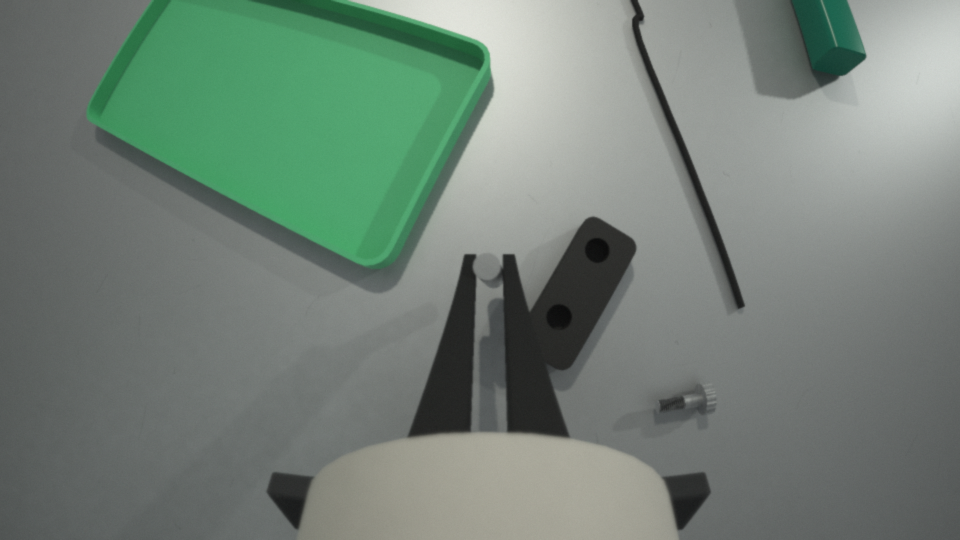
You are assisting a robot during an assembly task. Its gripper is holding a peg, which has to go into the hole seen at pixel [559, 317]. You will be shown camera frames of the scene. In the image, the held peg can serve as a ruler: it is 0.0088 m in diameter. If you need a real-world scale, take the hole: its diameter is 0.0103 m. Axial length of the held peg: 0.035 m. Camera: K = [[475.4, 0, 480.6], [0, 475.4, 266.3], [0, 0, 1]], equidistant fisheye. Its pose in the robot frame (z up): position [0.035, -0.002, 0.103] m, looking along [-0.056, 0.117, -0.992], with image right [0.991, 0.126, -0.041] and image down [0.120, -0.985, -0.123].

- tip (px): (493, 277)
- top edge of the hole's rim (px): (559, 304)
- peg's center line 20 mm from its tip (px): (490, 271)
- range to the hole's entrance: 18.9 cm
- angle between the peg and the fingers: 42.7°
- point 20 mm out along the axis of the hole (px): (566, 316)
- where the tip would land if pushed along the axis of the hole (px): (493, 277)
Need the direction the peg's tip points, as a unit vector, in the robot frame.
[0.05, 0.01, -1.00]
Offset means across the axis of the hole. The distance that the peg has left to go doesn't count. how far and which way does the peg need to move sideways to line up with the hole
25.9 mm right
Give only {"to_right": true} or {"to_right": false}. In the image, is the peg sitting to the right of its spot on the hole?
{"to_right": false}
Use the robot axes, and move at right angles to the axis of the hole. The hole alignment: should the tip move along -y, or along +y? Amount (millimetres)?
-y, 12.5 mm
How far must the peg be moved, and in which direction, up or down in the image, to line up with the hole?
15.9 mm down
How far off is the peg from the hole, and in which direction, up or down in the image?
15.9 mm up
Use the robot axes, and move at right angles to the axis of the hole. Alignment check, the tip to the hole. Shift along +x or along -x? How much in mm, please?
+x, 27.7 mm
